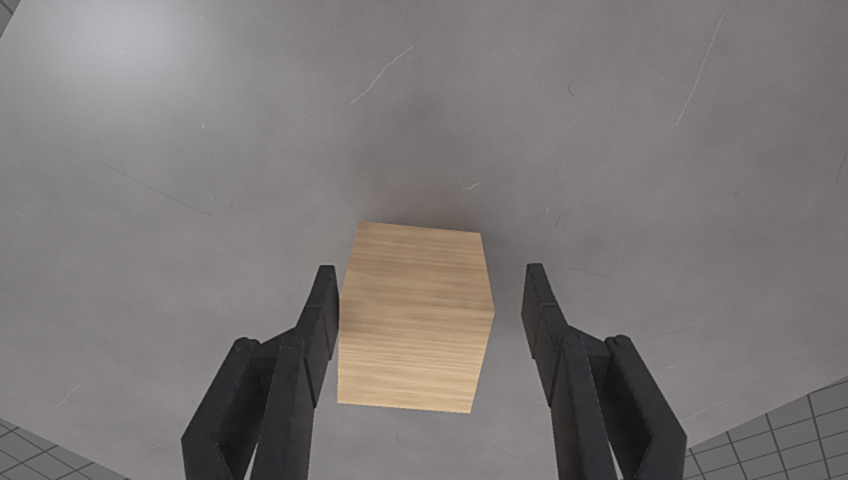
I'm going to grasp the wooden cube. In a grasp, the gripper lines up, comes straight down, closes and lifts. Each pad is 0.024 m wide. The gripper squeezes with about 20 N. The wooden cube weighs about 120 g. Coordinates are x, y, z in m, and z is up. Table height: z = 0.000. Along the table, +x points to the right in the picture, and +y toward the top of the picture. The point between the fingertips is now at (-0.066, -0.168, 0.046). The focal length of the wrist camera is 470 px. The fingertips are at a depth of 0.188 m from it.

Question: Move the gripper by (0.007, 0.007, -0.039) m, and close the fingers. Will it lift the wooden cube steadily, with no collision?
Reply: No

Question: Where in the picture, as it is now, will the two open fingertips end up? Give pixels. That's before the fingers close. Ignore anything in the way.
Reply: (364, 227) and (524, 225)
